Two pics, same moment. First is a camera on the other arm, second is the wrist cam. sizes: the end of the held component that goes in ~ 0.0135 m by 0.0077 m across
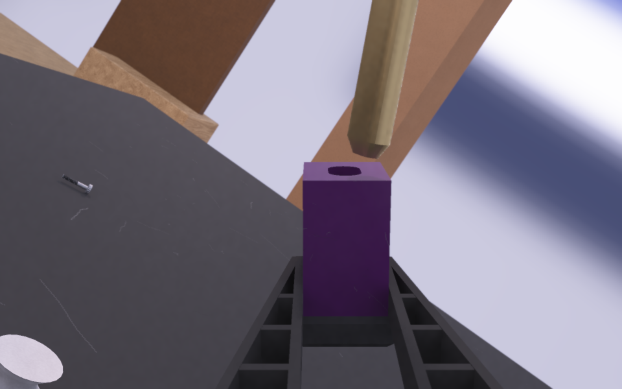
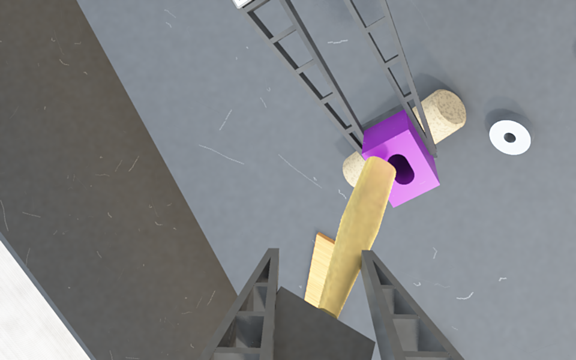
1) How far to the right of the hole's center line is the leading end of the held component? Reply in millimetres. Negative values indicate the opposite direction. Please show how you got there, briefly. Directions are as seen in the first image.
Leading end at (365, 155), hole at (344, 170)
Gap along the axis ≈ 5.4 mm
Pushed straight in, it lands at (364, 175)
Its miss has a component of 20.7 px to the right
Scale that way ≈ 3.79 px/mm
Offset = 20.7 / 3.79 = 5.5 mm
Answer: 5.5
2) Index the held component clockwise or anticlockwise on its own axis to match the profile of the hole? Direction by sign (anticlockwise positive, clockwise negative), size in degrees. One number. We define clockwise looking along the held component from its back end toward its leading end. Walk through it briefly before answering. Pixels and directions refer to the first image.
Across its leading end, its midline runs from (358, 154) to (372, 155)
Matched to the hole, that would run from (356, 153) to (374, 156)
So it's rolled about 31° anticlockwise
Answer: -31
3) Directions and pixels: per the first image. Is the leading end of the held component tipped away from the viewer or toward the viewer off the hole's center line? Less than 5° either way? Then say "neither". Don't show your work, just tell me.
neither
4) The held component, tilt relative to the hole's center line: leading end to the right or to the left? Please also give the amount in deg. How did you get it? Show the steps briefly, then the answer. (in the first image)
Leading end at (365, 155)
30 mm back along its center line: (387, 37)
If it were straight, that would be at (367, 35)
The difference has a component of 20.6 px to the right
At about 4.05 px/mm, that's 20.6 / 4.05 = 5.1 mm
Its back end leans asin(5.1 / 30) = 10° that way, so its leading end points to the left
Answer: Left, 10°
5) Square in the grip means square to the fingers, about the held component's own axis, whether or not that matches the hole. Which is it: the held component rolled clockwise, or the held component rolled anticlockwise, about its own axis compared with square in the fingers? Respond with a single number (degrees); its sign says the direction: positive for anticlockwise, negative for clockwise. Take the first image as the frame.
-25
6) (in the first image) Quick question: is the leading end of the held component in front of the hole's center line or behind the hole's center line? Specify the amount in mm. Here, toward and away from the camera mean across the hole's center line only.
In front, 7.1 mm
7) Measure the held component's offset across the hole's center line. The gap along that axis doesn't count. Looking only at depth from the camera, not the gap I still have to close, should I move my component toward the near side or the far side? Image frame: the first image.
Toward the far side.
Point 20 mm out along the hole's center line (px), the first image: (345, 95)
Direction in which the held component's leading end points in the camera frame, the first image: [-0.17, 0.97, 0.20]
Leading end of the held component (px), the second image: (381, 164)
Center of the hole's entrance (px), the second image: (400, 169)
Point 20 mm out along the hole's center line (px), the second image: (402, 186)
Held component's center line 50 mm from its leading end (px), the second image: (360, 223)
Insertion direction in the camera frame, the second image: [0.15, -0.35, 0.93]
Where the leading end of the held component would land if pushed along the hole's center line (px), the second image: (381, 160)
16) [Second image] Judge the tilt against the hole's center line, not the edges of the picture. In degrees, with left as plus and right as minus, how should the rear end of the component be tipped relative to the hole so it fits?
-8°
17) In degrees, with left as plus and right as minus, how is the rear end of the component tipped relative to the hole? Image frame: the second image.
+8°
